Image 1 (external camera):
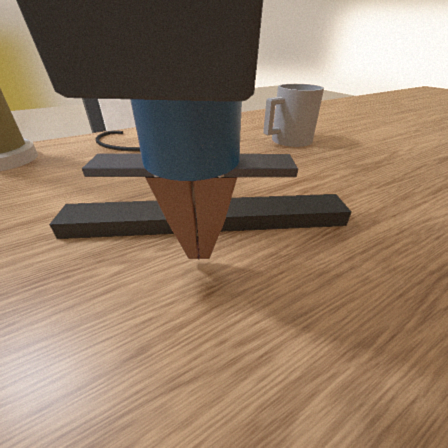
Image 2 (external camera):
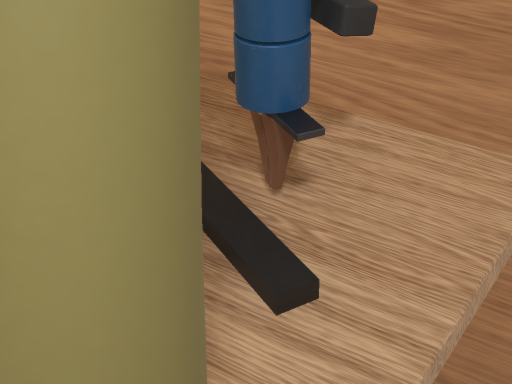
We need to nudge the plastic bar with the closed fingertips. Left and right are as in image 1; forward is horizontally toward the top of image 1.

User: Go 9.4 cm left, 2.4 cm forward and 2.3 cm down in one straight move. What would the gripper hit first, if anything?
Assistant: The table
